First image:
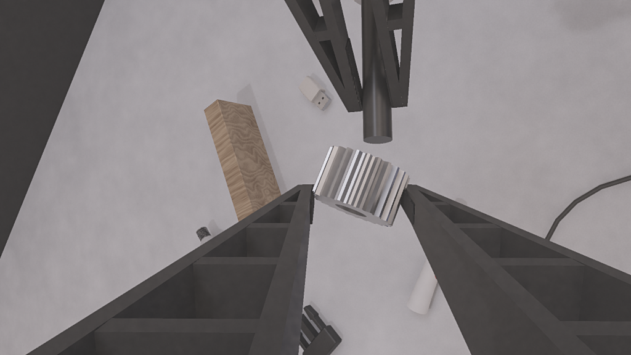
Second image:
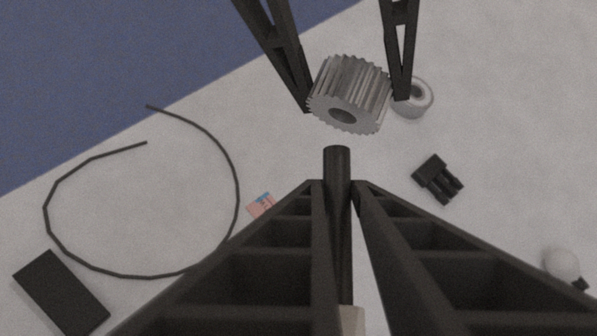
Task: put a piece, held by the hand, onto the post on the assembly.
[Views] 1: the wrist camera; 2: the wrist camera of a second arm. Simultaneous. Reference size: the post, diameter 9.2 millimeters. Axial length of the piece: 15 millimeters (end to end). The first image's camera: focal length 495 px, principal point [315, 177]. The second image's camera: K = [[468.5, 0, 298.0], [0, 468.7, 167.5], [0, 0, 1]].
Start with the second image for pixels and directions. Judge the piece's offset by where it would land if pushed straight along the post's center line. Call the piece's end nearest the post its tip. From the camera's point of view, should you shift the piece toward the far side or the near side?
The far side
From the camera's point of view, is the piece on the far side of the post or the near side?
The near side
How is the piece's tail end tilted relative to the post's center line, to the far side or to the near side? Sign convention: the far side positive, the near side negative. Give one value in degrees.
-4
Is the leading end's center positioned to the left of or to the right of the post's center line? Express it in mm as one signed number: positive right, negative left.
2.0
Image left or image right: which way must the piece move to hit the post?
Image left
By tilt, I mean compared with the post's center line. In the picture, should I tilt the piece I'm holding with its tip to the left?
No
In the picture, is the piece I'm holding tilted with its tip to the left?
Yes
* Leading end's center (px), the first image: [368, 164]
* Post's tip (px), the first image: [377, 140]
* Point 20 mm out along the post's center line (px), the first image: [379, 203]
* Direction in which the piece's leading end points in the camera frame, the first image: [0.37, -0.92, 0.15]
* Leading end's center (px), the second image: [342, 116]
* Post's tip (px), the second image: [336, 150]
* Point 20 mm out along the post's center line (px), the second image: [336, 97]
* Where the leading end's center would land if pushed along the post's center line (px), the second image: [342, 141]
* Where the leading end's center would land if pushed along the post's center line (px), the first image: [368, 134]
